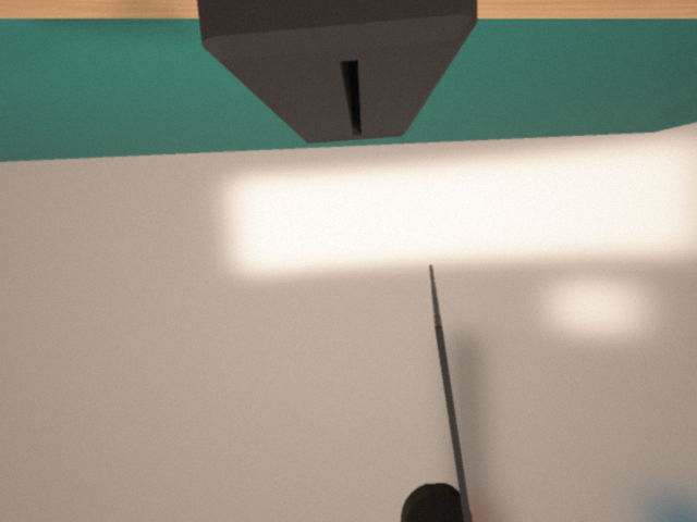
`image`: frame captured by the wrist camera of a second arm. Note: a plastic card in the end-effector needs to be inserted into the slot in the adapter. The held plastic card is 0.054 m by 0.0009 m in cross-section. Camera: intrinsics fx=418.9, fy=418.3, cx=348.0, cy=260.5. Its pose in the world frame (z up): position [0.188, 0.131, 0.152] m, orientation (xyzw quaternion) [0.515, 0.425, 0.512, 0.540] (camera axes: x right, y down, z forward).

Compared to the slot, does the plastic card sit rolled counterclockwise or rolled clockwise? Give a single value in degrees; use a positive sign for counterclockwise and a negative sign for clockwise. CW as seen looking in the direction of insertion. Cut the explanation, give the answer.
8

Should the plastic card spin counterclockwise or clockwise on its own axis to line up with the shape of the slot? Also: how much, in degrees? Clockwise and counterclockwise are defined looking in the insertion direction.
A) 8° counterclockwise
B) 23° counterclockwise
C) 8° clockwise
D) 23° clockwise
C

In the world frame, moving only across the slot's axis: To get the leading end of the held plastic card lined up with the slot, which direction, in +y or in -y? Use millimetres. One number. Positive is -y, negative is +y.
12.1

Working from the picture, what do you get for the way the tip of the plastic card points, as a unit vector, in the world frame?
[0.00, -0.10, -1.00]

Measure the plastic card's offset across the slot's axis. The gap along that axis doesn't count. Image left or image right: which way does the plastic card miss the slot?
Image right

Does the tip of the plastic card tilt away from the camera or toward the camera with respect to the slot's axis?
Away

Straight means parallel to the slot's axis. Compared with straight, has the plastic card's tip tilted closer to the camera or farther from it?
Farther from the camera.

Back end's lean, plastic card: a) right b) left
a

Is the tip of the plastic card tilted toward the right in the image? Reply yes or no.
no

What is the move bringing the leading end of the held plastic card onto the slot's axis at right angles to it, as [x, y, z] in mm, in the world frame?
[-0.5, -12.1, 0.0]
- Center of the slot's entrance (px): (354, 112)
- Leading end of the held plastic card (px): (433, 284)
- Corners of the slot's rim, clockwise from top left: (339, 62), (358, 61), (361, 134), (353, 135)
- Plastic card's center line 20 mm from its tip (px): (449, 390)
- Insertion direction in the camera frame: [-0.07, -0.99, -0.15]
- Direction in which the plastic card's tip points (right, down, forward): [-0.17, -0.98, -0.10]
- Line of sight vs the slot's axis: 79°
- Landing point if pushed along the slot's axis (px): (426, 106)
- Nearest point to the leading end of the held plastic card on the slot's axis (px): (365, 288)
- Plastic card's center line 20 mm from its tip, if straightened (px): (437, 389)
